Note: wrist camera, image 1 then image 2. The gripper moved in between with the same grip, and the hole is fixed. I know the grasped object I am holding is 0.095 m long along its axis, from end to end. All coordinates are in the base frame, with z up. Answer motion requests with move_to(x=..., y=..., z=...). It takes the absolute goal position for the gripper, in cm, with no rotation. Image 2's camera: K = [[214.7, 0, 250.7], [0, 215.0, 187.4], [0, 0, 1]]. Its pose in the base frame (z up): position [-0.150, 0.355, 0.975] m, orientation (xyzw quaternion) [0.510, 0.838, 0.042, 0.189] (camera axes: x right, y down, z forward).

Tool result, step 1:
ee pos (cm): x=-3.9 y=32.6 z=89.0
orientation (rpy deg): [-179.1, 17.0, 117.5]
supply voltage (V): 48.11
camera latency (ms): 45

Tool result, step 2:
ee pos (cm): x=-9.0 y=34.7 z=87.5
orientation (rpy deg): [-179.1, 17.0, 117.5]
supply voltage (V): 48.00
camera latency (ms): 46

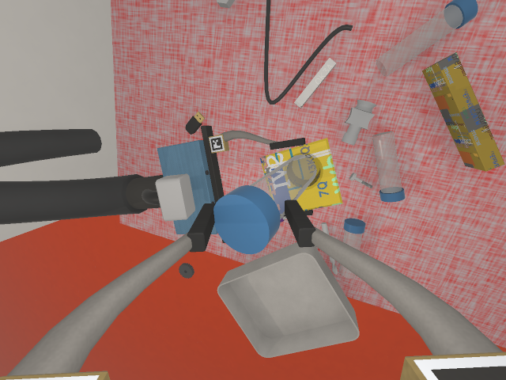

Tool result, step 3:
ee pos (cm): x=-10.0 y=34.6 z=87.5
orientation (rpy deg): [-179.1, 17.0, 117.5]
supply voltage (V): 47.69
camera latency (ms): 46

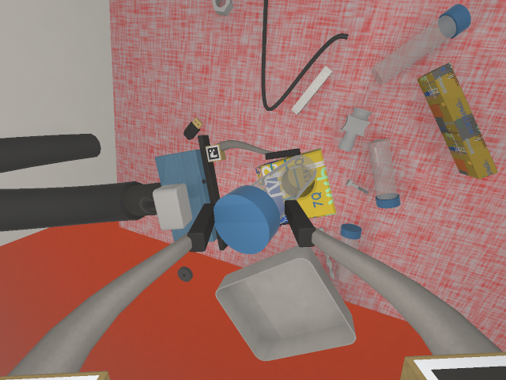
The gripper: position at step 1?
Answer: x=-3.9 y=32.6 z=89.0
